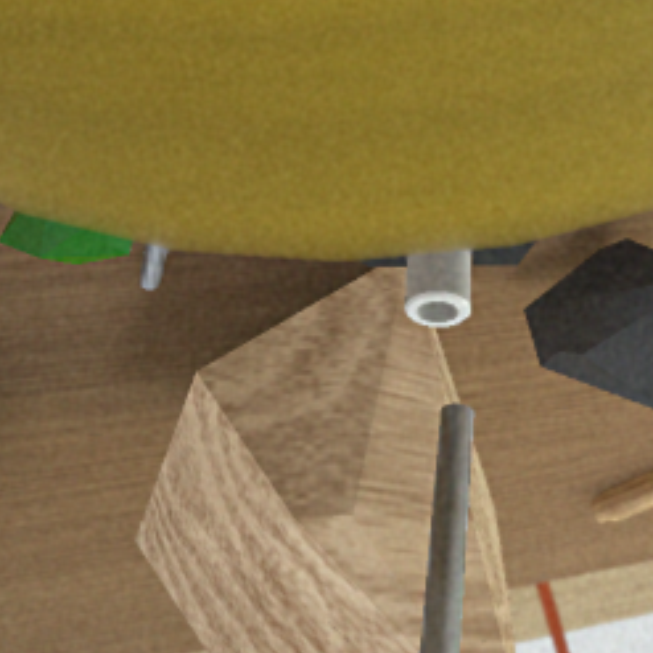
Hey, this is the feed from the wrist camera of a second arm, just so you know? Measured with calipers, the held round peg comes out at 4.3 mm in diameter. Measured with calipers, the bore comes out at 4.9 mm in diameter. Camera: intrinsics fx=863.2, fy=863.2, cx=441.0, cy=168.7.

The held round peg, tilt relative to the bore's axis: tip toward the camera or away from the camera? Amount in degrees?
3° away
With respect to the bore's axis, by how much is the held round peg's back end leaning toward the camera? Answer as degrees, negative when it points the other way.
3
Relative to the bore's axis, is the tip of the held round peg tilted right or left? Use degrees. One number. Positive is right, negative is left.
4
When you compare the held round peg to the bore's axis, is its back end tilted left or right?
left
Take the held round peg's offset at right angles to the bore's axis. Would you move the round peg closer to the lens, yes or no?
Yes
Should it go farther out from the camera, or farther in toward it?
Farther in toward the camera, 18.5 mm.
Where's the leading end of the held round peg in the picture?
(457, 411)
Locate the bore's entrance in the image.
(437, 312)
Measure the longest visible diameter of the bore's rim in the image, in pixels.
43
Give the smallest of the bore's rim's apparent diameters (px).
21
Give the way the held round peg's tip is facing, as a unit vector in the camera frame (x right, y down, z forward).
[0.08, -0.73, 0.68]
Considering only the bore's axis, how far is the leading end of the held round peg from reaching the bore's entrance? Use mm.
3.8 mm
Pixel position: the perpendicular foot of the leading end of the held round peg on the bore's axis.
(437, 342)
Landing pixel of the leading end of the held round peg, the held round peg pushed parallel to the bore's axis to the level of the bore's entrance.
(457, 383)
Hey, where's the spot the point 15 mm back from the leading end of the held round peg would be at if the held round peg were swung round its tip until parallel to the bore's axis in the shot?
(456, 533)
